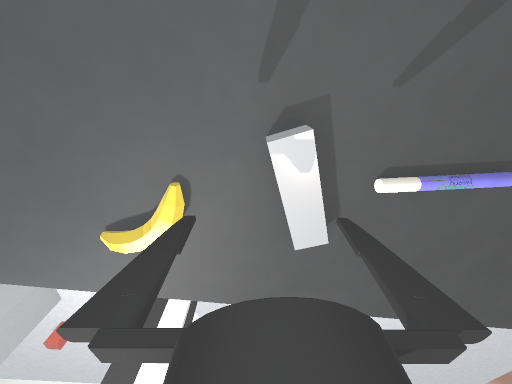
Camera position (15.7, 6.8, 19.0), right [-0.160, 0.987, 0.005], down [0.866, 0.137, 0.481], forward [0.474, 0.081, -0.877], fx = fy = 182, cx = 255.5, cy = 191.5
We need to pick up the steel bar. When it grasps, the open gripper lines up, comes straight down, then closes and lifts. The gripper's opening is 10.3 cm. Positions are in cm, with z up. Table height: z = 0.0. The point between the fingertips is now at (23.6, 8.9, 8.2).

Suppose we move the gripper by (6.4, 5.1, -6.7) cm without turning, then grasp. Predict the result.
It swings in the fingers, since they grip too far from its center of mass.

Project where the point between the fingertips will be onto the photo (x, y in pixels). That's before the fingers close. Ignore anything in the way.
(293, 231)

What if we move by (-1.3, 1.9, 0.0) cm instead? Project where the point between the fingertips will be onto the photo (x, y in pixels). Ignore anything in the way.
(295, 207)

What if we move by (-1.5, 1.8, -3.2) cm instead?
(287, 184)

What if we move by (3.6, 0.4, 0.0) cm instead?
(262, 253)

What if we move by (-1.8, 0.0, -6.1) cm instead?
(266, 165)

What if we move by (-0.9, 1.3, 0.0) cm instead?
(287, 211)

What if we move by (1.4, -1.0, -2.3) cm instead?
(251, 214)

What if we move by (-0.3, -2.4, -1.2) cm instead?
(236, 201)

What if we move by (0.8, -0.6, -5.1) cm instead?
(256, 193)
